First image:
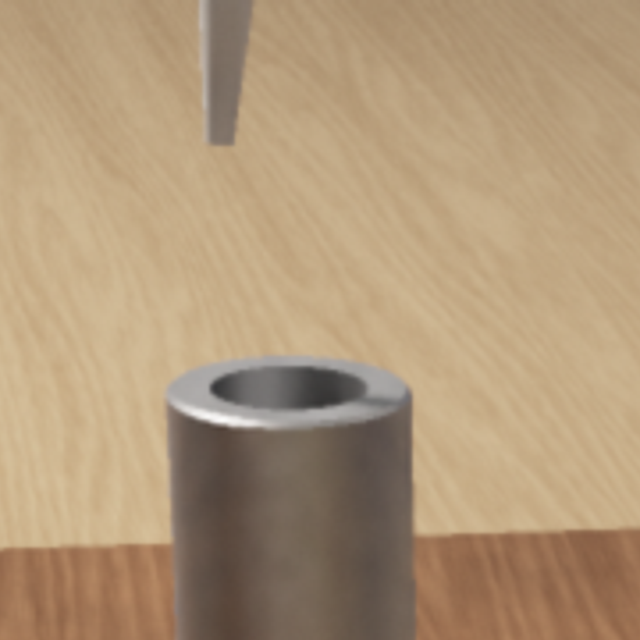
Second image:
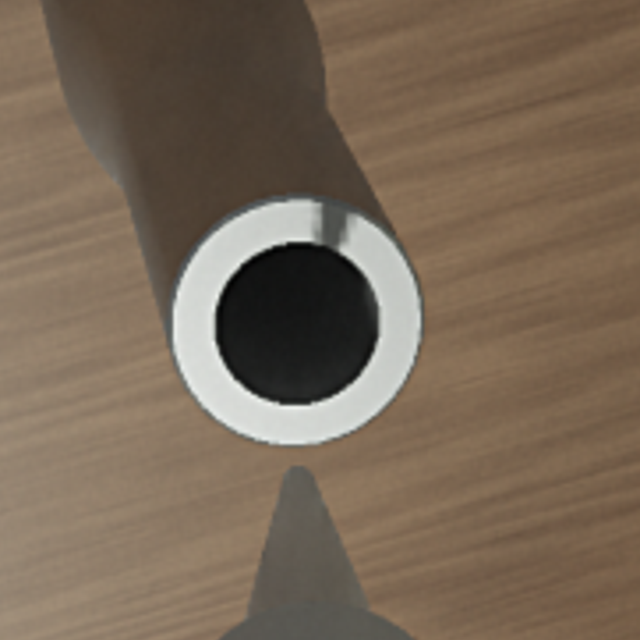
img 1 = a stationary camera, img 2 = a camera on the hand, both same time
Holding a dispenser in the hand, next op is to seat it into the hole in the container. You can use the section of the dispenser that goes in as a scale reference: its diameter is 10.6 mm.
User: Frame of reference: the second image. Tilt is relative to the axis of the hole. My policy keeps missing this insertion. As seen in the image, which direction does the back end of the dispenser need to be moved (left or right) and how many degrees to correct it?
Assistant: Right, 4 degrees
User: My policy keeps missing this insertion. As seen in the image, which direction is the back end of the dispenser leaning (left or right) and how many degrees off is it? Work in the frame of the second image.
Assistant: Left, 4 degrees
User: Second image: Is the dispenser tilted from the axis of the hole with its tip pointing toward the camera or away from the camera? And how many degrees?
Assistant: away, 5 degrees
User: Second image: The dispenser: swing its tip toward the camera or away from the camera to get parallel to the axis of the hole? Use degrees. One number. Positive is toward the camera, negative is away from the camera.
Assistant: 5
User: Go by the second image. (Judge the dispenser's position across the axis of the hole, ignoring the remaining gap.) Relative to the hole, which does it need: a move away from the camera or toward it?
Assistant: toward
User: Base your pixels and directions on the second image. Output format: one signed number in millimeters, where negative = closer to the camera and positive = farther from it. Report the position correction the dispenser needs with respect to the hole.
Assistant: -4.1
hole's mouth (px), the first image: (289,387)
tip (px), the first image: (219,143)
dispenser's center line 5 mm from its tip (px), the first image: (222,78)
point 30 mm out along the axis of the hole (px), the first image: (276,1)
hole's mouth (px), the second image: (297,324)
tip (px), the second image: (298,480)
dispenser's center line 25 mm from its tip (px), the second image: (306,597)
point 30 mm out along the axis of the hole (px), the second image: (354,464)
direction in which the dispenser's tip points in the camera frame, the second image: [-0.07, -0.40, 0.92]
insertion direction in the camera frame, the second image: [-0.17, -0.45, 0.88]
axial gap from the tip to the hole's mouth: 18.4 mm
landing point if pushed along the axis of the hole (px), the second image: (267,394)
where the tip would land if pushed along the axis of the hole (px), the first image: (228,376)
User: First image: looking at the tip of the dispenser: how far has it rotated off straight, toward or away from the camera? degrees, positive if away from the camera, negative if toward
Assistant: -5°
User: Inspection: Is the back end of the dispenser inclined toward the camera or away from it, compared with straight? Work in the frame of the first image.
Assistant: The back end is inclined 5° away from the camera.
